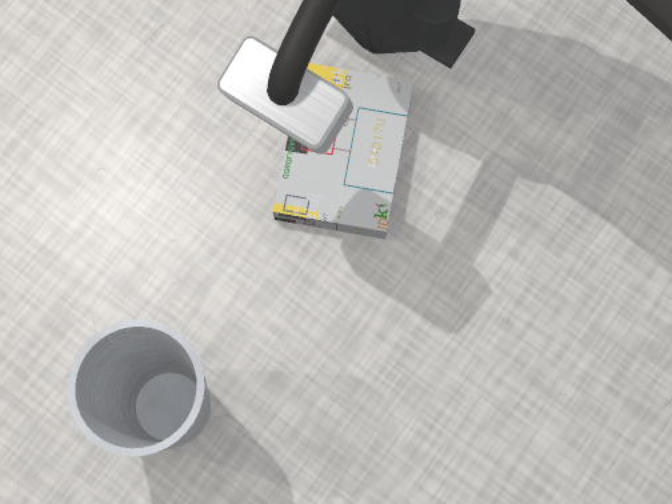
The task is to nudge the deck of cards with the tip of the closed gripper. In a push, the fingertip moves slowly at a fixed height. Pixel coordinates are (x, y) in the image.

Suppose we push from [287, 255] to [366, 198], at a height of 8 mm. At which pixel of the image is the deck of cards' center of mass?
[344, 150]

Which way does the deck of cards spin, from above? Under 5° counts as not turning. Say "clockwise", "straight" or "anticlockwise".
anticlockwise
